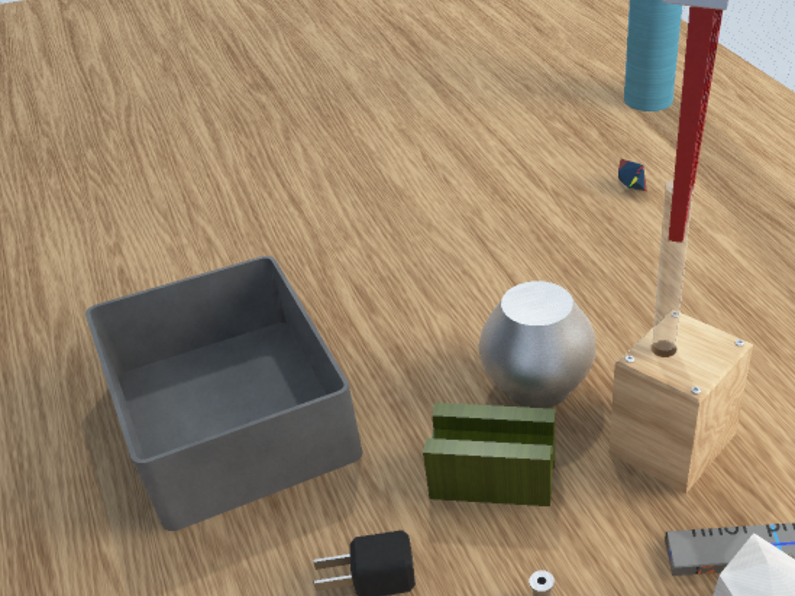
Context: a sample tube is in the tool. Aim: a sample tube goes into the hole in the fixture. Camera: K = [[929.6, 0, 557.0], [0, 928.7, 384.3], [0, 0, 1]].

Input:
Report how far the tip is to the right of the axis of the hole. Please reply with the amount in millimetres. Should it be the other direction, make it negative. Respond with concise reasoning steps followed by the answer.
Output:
Tip at (664, 343), hole at (663, 348)
Gap along the axis ≈ 3.5 mm
Pushed straight in, it lands at (663, 348)
Its miss has a component of 0.2 px left
Scale that way ≈ 1.91 px/mm
Offset = 0.2 / 1.91 = 0.1 mm
Final answer: -0.1
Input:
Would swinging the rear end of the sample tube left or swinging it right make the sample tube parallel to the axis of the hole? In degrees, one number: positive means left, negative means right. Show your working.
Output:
Tip at (664, 343)
50 mm back along its center line: (671, 267)
If it were straight, that would be at (672, 265)
The difference has a component of 1.0 px left
At about 2.07 px/mm, that's 1.0 / 2.07 = 0.5 mm
Its rear end leans asin(0.5 / 50) = 1° that way, so its tip points right
Final answer: -1
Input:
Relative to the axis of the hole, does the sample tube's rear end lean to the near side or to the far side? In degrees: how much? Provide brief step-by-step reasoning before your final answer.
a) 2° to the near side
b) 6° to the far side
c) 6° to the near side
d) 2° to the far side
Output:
If it were straight, the sample tube would be seen about 50° from end-on
It's seen about 48° from end-on
Its rear end leans 50 - 48 = 2° to the near side, so its tip points to the far side
Final answer: a
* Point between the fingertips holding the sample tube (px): (678, 229)
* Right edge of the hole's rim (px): (676, 349)
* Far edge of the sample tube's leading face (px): (665, 336)
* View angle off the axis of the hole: 49°
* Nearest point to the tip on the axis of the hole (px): (664, 343)
